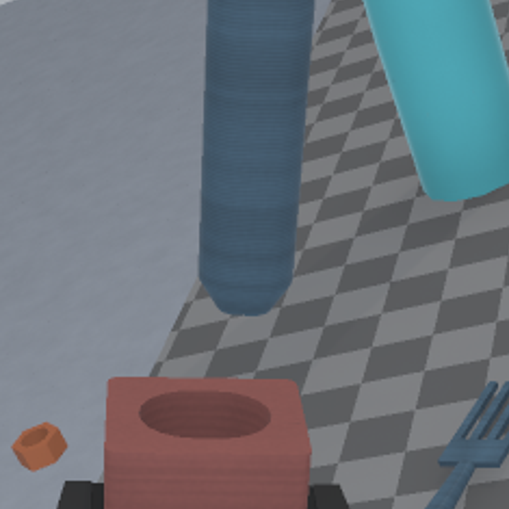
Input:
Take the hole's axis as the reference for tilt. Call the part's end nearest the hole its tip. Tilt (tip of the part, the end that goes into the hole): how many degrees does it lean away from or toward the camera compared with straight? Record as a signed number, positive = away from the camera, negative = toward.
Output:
10°
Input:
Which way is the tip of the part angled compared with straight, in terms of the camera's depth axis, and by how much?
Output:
Away from the camera, 10°
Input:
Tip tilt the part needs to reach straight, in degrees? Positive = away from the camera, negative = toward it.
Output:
-10°
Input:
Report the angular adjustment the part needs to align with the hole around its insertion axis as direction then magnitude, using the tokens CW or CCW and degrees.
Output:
CCW 6
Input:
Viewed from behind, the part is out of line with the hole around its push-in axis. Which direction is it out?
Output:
Clockwise
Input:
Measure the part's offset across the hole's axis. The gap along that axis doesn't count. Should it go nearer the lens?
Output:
No
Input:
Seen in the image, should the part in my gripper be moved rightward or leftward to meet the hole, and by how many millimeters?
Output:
Leftward, 4 mm
